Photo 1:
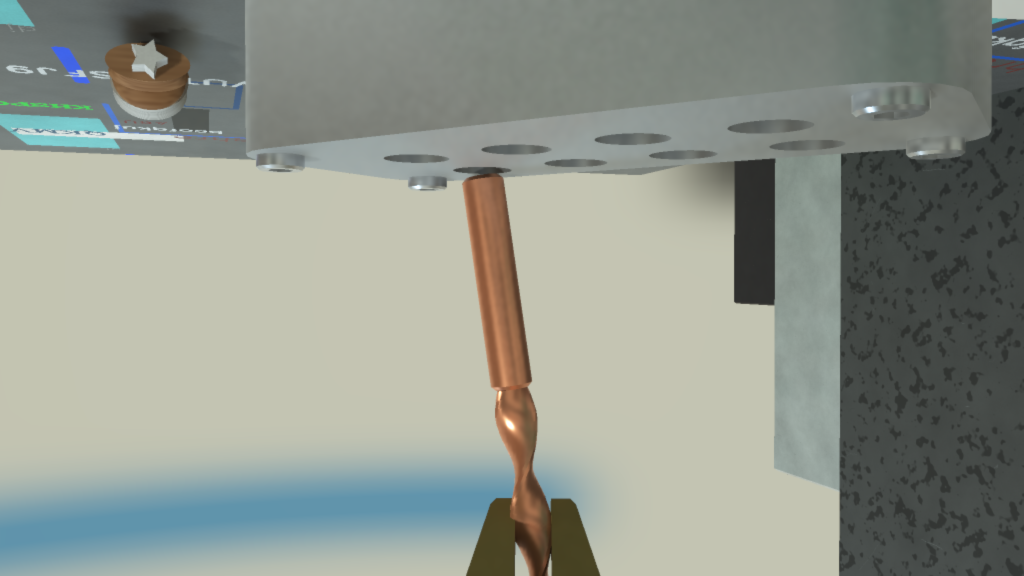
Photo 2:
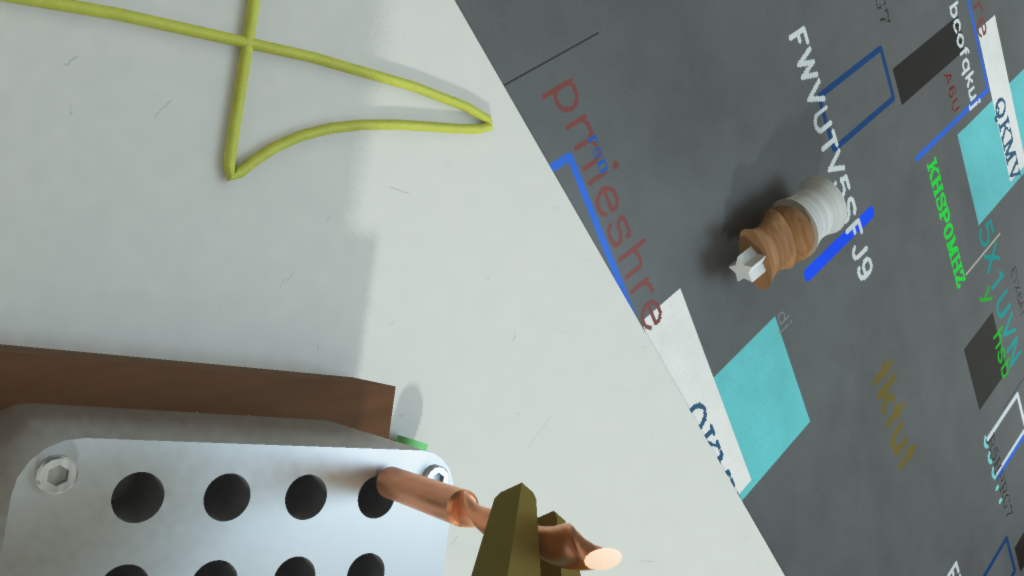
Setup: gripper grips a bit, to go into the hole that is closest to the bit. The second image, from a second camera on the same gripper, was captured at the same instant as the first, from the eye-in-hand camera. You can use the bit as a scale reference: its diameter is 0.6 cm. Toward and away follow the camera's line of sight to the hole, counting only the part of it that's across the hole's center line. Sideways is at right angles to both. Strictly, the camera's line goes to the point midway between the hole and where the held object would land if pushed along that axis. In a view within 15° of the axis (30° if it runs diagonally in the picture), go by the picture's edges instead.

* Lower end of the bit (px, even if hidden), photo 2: [389, 481]
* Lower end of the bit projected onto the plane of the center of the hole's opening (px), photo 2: [388, 481]

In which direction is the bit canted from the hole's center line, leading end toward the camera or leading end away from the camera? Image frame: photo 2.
Away
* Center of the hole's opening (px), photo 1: [482, 170]
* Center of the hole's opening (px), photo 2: [376, 497]
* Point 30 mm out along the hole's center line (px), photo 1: [482, 385]
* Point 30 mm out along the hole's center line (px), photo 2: [467, 535]

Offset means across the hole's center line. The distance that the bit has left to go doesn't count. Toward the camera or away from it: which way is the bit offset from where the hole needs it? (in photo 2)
Away
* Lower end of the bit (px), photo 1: [482, 176]
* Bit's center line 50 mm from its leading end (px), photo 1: [531, 523]
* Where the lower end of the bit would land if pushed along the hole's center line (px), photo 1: [482, 173]
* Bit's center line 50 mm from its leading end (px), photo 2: [527, 531]
